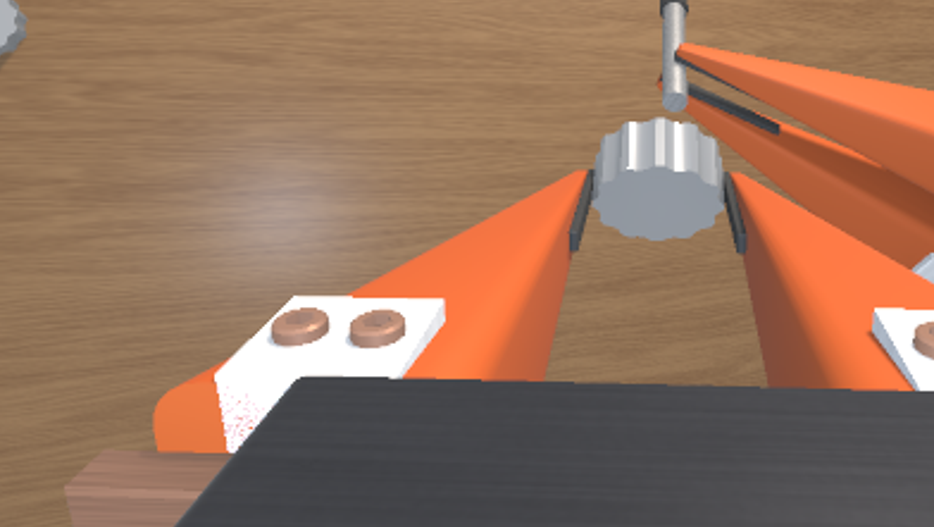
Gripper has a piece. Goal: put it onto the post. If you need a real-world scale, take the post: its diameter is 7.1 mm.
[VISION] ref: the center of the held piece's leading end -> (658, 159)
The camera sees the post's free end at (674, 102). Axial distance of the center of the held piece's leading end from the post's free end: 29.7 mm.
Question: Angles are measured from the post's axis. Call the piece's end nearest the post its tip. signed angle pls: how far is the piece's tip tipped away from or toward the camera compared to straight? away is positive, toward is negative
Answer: -9.6°
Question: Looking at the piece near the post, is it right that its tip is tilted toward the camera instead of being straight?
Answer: Yes
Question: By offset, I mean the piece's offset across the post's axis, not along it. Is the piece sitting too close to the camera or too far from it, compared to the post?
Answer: Too close
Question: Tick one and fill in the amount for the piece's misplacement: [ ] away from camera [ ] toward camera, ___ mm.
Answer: Toward camera, 5 mm
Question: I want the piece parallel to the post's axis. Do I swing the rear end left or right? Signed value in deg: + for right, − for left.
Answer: 0.2
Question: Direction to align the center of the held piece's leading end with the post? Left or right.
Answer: Right
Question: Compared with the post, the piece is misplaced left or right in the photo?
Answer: Left
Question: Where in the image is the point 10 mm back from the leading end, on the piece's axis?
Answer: (658, 192)
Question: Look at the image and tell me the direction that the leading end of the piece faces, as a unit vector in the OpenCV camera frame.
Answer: [0.04, -0.78, 0.63]
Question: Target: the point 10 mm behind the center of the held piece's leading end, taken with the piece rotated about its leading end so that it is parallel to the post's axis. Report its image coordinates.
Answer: (658, 187)
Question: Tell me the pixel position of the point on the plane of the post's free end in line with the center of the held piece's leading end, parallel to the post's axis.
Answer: (659, 87)
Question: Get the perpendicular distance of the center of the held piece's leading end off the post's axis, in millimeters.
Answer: 7
